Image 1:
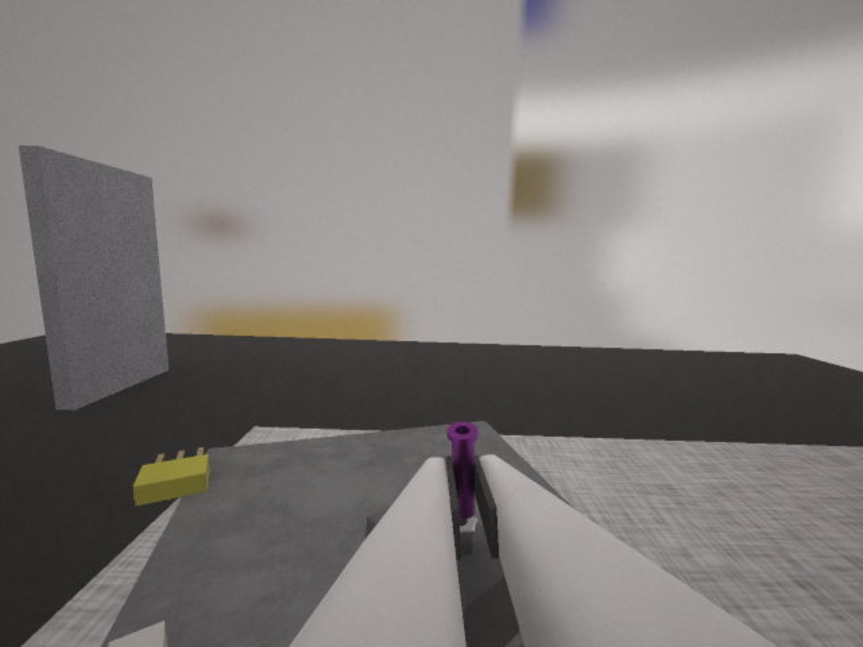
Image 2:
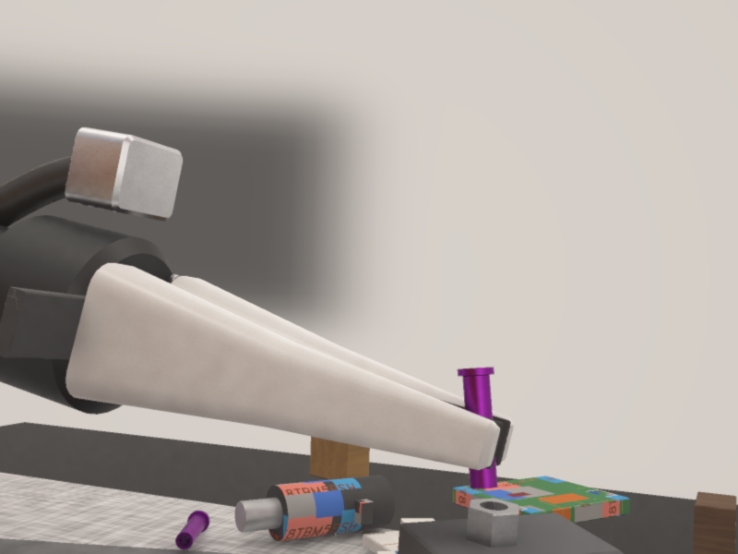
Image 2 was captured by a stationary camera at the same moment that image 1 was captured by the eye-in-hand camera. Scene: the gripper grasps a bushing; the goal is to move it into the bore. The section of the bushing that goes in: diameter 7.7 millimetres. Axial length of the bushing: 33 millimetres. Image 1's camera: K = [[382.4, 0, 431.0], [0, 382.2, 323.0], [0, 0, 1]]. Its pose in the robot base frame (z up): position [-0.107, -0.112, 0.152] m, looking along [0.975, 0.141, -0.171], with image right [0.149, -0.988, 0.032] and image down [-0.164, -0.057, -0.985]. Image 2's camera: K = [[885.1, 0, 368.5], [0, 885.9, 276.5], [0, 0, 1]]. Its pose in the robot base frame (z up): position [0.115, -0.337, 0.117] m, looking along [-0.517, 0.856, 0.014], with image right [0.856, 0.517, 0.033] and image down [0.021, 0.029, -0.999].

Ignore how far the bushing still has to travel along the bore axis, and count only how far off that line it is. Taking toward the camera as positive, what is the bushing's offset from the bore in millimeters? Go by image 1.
2.4 mm
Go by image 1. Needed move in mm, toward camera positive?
-2.4 mm
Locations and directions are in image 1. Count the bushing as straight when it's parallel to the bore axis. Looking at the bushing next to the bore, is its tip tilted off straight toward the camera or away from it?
Its tip is tilted off away from the camera.
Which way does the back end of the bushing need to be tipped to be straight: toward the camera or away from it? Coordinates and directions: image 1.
The back end needs to be tipped away from the camera.
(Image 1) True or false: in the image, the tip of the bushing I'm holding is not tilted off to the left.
True
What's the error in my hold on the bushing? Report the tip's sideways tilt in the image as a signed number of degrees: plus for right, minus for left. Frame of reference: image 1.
6°
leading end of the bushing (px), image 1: [464, 510]
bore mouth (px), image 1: [456, 519]
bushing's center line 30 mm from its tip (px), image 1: [462, 437]
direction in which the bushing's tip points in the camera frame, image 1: [0.04, 0.95, 0.29]
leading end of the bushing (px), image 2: [483, 487]
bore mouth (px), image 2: [493, 505]
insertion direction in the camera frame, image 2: [-0.06, 1.00, 0.05]
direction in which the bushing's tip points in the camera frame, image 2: [0.05, 0.99, -0.13]
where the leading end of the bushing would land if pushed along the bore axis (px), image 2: [482, 506]
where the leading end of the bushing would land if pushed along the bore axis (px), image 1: [463, 524]
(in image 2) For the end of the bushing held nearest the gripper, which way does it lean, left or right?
left
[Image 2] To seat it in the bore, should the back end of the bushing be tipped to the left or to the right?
right
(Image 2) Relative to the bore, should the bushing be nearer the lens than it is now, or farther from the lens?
Farther
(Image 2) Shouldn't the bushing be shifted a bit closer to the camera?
No
